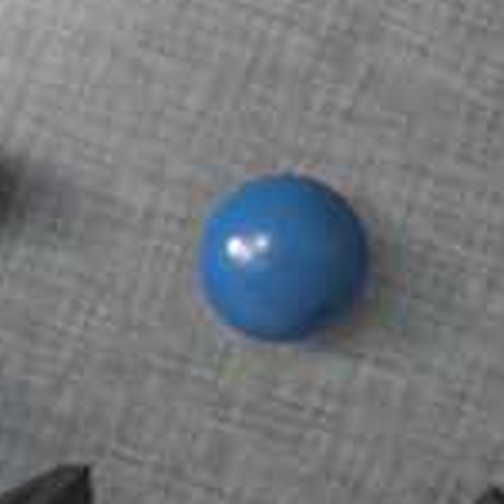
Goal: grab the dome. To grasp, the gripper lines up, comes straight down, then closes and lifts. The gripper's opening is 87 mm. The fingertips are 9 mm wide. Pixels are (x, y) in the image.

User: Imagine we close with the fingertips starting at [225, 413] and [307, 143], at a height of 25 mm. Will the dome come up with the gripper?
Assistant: No
